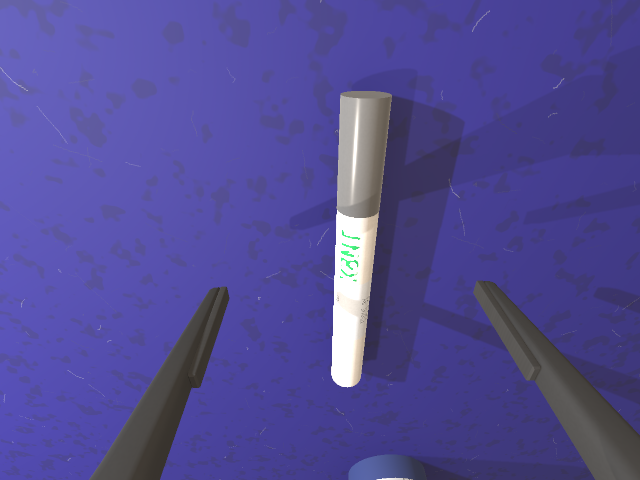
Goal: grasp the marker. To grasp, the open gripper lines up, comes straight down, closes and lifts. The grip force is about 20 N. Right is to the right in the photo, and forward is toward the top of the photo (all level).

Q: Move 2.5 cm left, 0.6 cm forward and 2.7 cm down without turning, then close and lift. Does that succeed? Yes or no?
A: Yes
